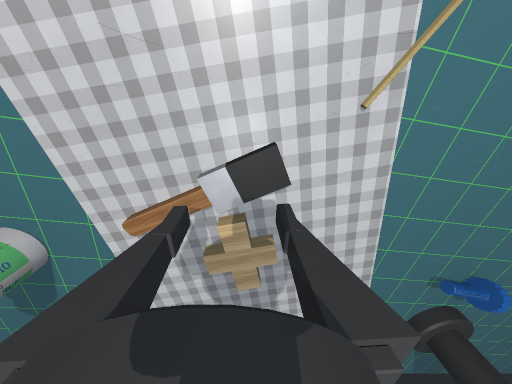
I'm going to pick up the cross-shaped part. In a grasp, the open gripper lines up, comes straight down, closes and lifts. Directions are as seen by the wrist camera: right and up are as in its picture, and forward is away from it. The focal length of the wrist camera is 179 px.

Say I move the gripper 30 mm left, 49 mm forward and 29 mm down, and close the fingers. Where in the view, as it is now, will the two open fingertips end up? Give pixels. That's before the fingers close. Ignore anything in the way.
[177, 238] and [240, 236]

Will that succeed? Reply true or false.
false
